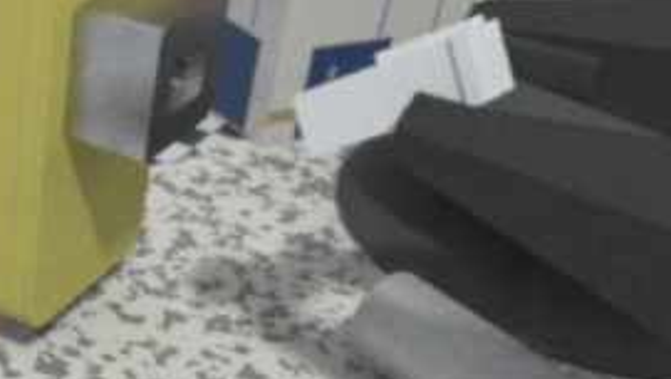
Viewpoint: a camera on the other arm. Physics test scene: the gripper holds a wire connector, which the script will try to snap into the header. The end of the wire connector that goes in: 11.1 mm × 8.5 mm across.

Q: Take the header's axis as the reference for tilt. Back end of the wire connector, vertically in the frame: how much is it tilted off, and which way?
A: 32°, up

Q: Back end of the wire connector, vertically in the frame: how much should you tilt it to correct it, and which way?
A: 32°, down

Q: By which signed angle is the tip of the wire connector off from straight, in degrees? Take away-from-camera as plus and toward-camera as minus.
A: +15°

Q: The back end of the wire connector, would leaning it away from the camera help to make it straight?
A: Yes

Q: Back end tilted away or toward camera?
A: toward

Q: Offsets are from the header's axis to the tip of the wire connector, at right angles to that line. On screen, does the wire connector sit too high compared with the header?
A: No

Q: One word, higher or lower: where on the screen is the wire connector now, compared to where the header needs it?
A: lower

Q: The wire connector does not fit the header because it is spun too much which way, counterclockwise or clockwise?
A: clockwise

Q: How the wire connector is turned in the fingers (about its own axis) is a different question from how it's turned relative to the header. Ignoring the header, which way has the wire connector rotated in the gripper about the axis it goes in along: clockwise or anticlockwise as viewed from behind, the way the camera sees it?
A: clockwise

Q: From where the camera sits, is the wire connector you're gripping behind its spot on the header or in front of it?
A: In front
